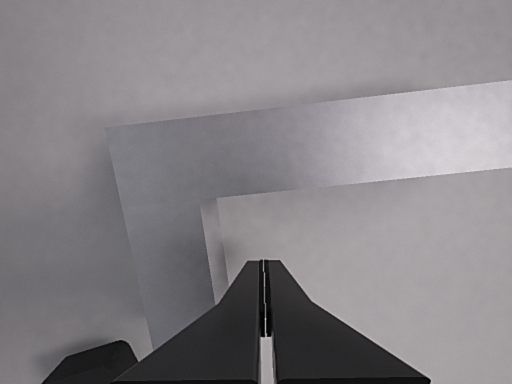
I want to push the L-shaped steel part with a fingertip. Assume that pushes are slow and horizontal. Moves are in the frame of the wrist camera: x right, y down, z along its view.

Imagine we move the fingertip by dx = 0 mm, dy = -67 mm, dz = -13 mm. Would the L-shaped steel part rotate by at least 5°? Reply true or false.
false

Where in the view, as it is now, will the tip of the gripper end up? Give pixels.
(265, 99)

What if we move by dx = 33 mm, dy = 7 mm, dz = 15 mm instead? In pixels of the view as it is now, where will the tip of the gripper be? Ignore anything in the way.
(331, 275)
